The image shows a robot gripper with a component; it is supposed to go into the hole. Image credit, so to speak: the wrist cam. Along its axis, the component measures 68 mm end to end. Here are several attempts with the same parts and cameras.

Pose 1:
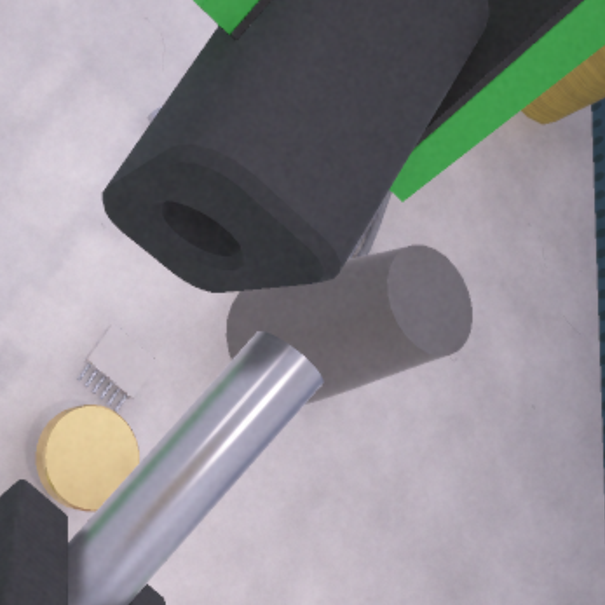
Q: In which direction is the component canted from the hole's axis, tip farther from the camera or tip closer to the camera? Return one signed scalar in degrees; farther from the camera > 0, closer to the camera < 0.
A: -3
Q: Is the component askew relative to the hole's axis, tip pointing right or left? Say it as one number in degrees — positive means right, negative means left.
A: 10
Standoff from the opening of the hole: 4.1 mm

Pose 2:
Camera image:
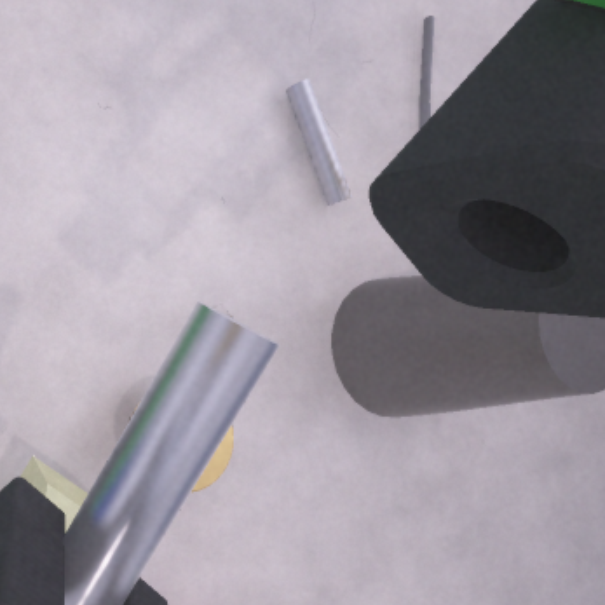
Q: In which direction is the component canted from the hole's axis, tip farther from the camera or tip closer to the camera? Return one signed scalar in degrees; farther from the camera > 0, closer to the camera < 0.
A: -18
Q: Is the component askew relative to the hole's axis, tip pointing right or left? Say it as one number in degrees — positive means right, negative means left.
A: -10
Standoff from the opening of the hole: 28.0 mm
